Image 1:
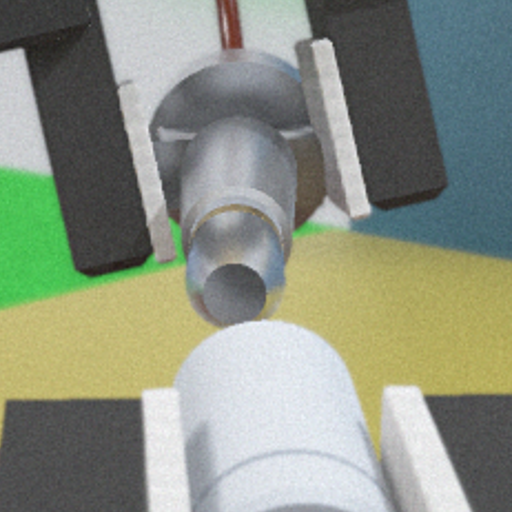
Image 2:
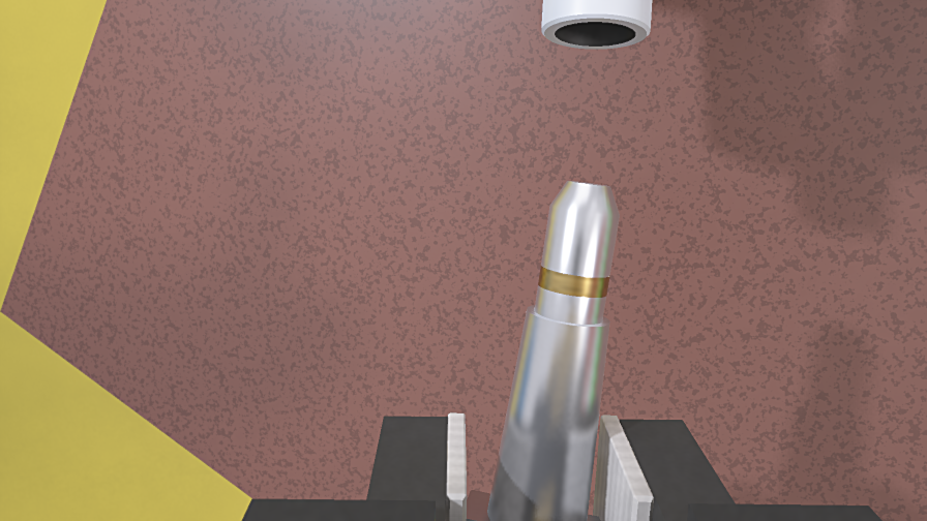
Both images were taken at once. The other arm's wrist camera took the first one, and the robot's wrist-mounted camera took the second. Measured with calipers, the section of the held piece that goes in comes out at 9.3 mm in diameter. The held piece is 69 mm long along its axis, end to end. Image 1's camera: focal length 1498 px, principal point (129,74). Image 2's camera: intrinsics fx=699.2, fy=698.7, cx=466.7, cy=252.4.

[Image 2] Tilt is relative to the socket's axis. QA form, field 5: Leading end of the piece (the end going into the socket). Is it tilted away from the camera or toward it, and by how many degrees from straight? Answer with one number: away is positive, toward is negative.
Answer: -7°
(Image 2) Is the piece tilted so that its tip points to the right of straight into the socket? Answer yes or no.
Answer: yes
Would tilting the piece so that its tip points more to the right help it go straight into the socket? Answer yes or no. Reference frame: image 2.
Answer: no
